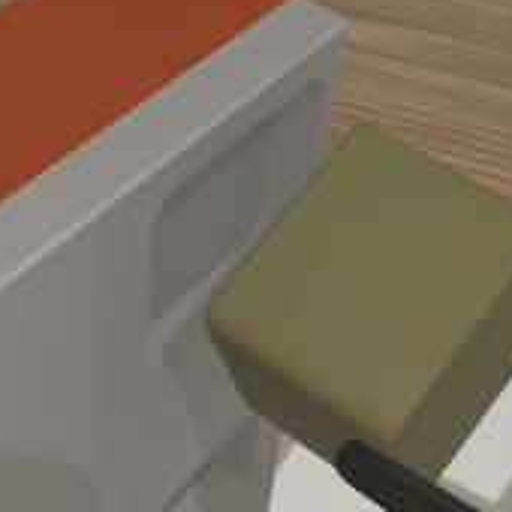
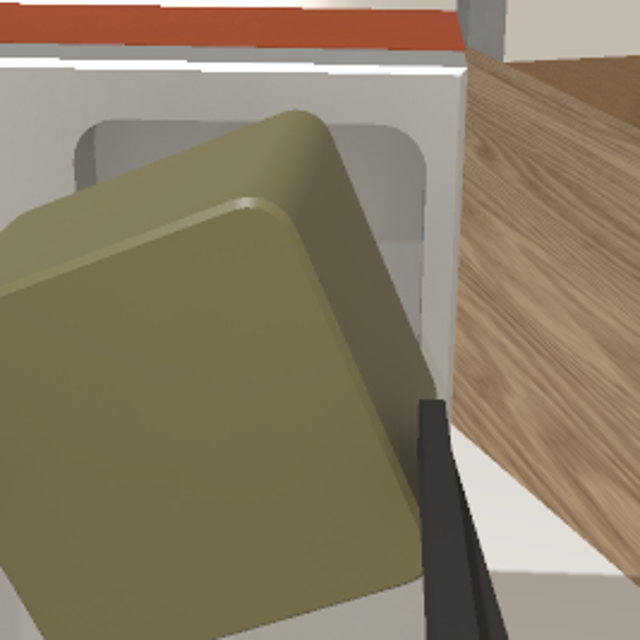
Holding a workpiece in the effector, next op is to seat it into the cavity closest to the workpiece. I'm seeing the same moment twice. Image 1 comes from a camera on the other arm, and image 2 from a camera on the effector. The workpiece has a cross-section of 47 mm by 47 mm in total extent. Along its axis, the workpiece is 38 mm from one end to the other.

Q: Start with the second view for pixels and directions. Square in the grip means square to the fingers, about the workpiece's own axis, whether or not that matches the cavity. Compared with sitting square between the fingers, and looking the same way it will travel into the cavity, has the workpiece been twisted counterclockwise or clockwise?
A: counterclockwise

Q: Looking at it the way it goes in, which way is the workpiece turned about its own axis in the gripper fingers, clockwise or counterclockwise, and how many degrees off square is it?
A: 23° counterclockwise

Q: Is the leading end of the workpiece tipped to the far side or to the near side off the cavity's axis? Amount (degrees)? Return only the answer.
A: 0°

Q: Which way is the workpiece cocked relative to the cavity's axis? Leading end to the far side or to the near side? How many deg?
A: 0°

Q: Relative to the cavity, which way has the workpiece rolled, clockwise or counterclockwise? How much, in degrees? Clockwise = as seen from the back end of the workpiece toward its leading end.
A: Counterclockwise, 23°

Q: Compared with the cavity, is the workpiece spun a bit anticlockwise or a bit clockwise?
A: anticlockwise

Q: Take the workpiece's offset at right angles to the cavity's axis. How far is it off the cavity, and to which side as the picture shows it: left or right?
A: 2.2 mm to the left

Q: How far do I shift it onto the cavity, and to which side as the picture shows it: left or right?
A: 2.2 mm to the right

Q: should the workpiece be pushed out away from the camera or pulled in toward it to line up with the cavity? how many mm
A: pushed out away from the camera, 2.0 mm

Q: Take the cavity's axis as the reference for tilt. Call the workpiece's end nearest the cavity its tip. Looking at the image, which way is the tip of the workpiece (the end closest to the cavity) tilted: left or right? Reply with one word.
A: right

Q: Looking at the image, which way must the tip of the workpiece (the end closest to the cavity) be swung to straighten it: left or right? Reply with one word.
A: left

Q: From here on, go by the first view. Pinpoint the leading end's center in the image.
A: (302, 271)

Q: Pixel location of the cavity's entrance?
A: (236, 235)

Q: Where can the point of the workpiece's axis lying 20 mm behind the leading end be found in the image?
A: (390, 326)

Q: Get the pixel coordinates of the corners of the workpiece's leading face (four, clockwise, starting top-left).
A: (362, 115), (384, 236), (249, 407), (200, 314)

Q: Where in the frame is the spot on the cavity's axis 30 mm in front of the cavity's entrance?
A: (364, 312)

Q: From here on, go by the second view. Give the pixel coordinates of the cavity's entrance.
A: (252, 288)

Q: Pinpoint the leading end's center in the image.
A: (226, 316)

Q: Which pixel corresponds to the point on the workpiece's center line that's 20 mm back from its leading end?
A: (196, 383)

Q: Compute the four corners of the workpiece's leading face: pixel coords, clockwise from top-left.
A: (5, 224), (314, 105), (439, 405), (150, 498)

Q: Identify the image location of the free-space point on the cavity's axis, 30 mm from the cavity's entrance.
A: (221, 379)

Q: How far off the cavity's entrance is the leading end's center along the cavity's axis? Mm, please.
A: 16.6 mm

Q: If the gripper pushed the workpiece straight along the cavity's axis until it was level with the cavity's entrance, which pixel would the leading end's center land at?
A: (242, 271)

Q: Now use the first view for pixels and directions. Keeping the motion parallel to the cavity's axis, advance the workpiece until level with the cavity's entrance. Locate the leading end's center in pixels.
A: (232, 229)

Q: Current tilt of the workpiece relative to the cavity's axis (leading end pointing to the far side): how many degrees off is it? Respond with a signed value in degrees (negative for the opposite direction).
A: 1
